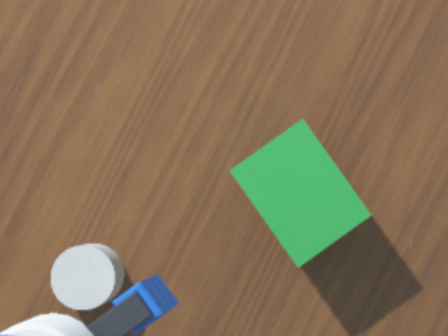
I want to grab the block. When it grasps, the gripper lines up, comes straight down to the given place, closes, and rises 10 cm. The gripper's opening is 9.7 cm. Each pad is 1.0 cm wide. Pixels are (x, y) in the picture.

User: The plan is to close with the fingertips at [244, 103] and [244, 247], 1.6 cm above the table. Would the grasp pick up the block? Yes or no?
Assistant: No
